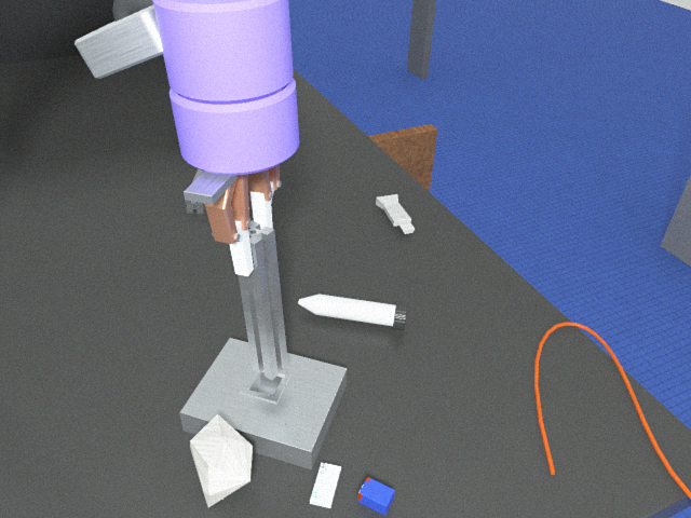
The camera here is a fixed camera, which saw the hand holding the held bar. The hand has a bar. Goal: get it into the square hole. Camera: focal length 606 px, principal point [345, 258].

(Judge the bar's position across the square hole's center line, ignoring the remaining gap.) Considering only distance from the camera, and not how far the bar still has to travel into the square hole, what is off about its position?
It is too close to the camera

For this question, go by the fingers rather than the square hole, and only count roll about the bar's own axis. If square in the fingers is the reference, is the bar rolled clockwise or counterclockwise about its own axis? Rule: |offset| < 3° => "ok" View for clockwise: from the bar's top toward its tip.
clockwise

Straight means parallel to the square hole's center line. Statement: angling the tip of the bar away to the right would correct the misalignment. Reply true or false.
false

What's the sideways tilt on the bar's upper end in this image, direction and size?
Left, 2°

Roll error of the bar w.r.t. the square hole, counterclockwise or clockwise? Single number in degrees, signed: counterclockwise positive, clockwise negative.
-17

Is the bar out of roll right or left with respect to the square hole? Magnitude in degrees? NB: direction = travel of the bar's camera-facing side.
left, 17°

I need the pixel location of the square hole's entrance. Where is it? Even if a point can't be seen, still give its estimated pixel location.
[266, 381]

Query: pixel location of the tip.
[270, 367]

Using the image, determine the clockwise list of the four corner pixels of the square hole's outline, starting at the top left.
[259, 369], [282, 376], [272, 394], [249, 387]

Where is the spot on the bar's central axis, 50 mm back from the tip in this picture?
[264, 321]

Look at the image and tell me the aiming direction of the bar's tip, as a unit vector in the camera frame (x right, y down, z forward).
[0.01, 0.79, 0.61]

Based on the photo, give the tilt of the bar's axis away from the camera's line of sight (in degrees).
43°

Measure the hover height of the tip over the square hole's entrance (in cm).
1.9 cm

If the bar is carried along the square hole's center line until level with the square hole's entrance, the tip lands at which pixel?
[271, 383]
